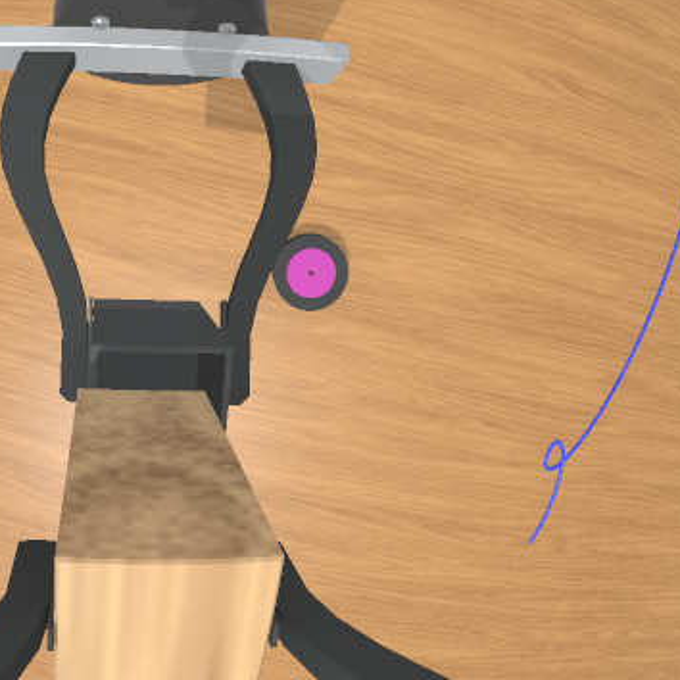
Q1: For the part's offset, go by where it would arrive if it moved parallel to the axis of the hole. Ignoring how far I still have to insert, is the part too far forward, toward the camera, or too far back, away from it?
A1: It's too far back.
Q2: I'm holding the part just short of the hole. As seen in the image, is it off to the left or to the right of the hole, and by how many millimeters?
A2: To the left, 6 mm
